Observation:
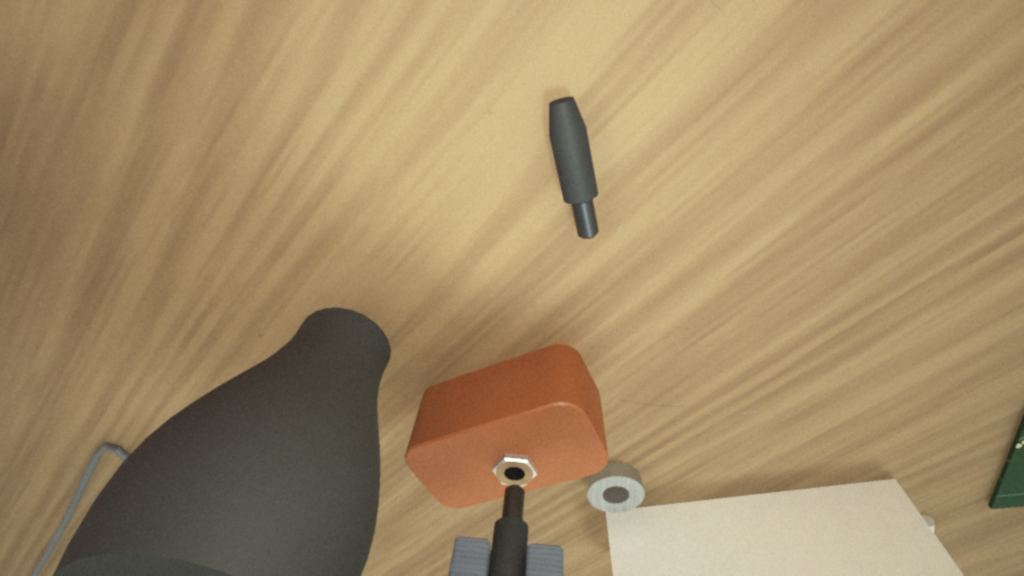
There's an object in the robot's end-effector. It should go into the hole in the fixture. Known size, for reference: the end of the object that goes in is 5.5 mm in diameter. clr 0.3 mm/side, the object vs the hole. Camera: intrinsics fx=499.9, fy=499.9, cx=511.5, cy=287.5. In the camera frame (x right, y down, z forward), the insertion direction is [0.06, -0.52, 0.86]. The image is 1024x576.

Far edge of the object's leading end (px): (514, 493)
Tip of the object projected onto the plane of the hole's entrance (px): (516, 468)
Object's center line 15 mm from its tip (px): (510, 541)
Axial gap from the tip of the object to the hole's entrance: 0.007 m

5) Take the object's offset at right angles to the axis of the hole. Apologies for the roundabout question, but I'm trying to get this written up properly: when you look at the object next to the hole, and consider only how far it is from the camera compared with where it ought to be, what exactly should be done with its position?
Move it farther from the camera

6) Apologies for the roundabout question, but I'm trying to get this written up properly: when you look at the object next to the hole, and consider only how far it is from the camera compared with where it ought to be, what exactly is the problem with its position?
It's too close to the camera
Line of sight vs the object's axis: 55°

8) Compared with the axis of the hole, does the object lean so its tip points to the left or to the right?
Right

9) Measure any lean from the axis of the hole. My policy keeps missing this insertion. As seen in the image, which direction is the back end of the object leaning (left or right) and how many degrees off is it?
Left, 2 degrees

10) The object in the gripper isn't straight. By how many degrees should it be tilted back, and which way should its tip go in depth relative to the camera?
2°, tip away from the camera

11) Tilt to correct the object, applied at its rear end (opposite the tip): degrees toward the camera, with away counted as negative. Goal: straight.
2°
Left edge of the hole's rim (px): (504, 472)
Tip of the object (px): (515, 488)
